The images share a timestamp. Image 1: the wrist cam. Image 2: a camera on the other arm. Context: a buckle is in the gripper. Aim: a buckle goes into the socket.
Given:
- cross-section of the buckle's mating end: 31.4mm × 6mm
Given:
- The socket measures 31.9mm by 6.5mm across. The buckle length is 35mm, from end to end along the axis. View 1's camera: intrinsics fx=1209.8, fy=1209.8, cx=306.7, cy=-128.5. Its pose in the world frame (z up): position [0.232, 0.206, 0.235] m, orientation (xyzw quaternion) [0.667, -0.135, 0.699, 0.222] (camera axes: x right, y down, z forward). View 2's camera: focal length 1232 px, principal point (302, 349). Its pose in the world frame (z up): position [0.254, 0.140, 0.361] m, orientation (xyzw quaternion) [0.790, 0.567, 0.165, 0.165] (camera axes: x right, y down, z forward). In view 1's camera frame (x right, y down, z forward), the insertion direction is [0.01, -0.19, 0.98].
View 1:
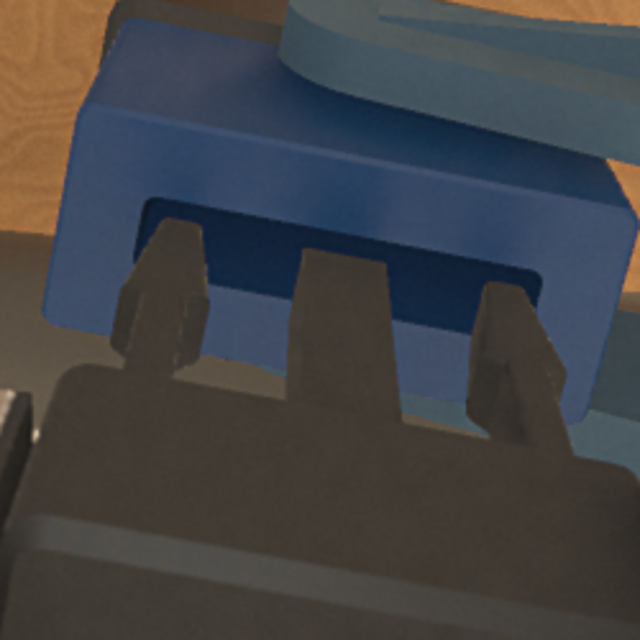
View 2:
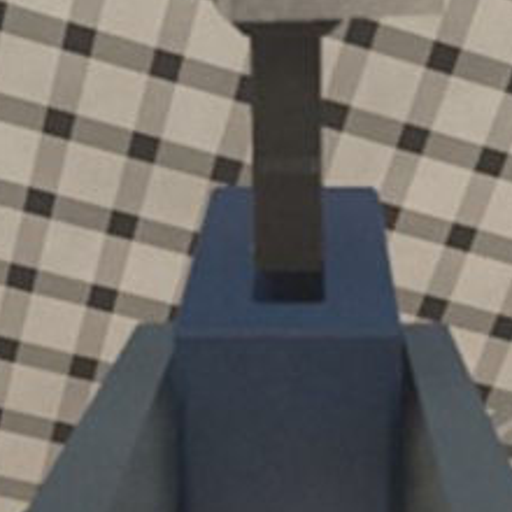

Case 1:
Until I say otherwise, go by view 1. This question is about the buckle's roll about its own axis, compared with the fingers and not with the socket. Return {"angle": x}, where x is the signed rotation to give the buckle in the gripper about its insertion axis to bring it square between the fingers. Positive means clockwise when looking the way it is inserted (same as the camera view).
{"angle": -12}
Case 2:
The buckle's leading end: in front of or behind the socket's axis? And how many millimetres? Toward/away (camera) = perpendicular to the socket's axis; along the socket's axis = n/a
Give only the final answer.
behind, 0.1 mm
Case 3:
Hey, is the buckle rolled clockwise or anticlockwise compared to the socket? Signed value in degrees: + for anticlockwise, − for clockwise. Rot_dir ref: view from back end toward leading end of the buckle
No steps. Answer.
0
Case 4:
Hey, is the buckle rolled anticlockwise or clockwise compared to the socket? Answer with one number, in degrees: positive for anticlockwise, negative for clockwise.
0
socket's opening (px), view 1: (337, 270)
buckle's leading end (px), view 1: (336, 287)
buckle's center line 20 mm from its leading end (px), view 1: (341, 464)
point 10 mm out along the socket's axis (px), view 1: (340, 344)
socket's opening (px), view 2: (291, 245)
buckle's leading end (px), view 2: (290, 223)
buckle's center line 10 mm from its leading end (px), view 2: (289, 121)
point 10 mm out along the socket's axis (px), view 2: (291, 146)
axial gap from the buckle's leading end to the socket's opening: 2.3 mm
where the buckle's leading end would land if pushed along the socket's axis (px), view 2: (290, 245)
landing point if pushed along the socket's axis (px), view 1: (336, 271)
